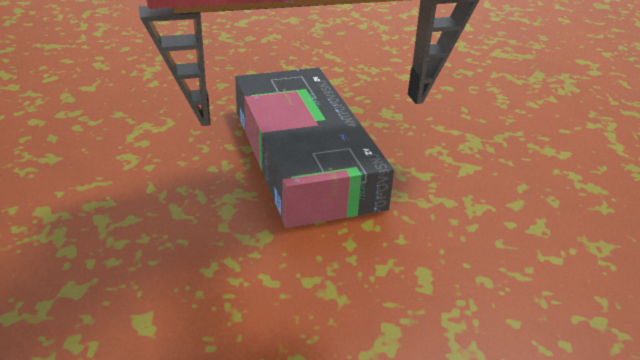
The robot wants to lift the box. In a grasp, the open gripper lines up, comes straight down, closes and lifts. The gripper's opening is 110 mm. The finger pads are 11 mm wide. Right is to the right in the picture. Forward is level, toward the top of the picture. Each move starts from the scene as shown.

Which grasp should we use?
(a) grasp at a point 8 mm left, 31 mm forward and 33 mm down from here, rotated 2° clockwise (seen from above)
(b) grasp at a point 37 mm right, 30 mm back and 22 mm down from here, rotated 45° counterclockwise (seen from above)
(a)
